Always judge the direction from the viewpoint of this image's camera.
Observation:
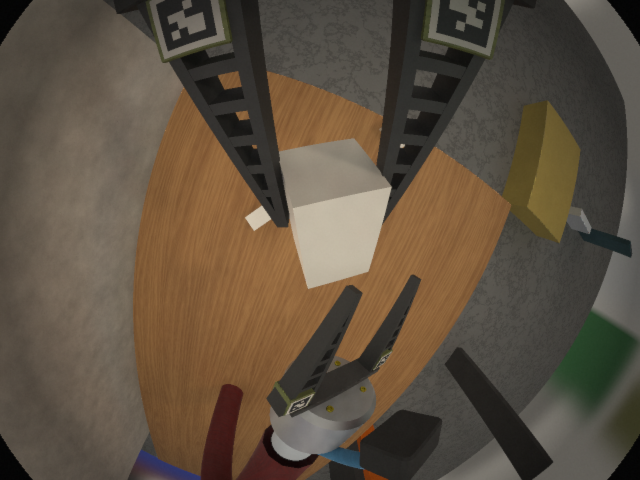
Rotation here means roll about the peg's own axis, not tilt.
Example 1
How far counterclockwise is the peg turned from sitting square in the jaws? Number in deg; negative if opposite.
17
